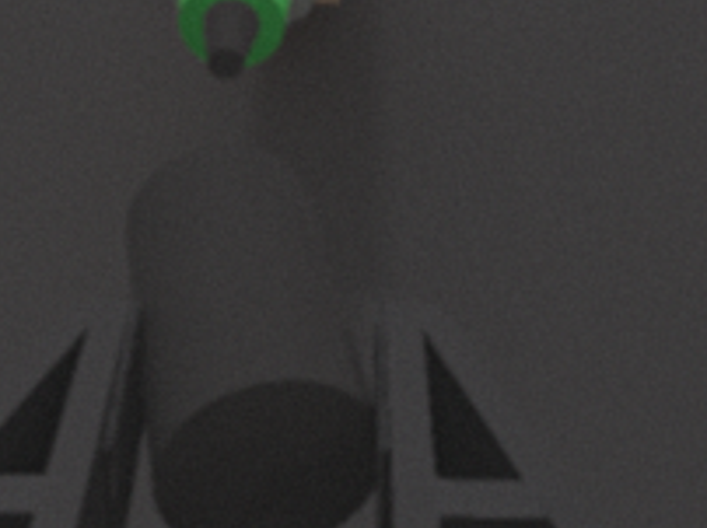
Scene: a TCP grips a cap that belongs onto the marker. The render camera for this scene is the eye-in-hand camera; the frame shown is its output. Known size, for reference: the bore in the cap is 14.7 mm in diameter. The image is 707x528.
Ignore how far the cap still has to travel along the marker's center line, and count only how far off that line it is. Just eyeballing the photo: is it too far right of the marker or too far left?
It's too far right.
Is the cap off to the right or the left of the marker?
It's off to the right.
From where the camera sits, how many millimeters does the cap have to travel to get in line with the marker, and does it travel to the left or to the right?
2 mm, to the left
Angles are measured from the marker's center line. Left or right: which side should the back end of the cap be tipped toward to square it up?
Left
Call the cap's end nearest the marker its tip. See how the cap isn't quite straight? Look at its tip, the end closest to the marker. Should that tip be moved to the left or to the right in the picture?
Right
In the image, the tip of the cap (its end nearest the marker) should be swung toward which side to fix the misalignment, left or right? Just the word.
right
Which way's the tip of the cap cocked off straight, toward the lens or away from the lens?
Away
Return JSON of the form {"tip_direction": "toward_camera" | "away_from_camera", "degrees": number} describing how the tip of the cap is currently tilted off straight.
{"tip_direction": "away_from_camera", "degrees": 4}
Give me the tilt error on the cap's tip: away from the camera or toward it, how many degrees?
Away from the camera, 4°
